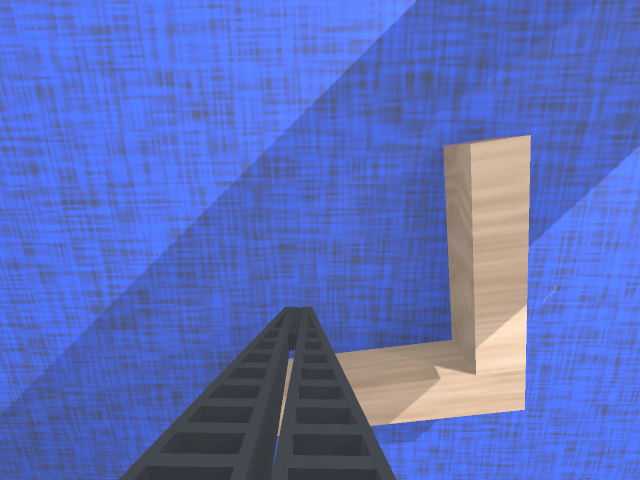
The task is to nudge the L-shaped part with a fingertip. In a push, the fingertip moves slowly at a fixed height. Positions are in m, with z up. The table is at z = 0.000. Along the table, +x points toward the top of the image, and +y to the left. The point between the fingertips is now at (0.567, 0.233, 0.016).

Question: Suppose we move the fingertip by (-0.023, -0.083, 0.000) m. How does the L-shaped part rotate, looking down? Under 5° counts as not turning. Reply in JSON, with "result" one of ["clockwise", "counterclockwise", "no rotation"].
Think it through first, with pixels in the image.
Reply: The push goes from (298, 314) to (501, 367).
In the image, it goes mostly right.
The center of mass is at (411, 335). Projected to the push's height, it's at (414, 341).
The push's line passes through the center of mass.
Pushing right, through the center of mass, slides it with almost no turn.
Answer: {"result": "no rotation"}

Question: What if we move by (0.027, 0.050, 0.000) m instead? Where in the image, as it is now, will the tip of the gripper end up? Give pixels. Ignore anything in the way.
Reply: (165, 248)

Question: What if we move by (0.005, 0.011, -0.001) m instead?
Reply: (271, 301)
